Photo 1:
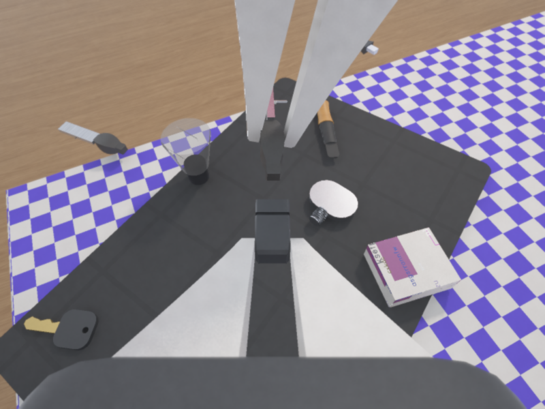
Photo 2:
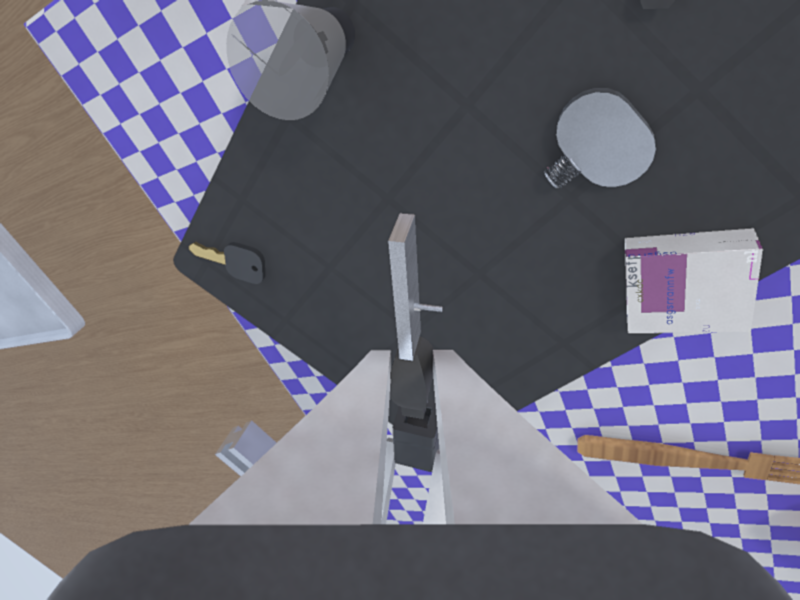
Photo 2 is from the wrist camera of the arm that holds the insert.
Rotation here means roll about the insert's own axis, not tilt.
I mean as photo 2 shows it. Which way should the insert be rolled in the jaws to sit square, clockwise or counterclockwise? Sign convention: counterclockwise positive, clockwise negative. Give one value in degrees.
13
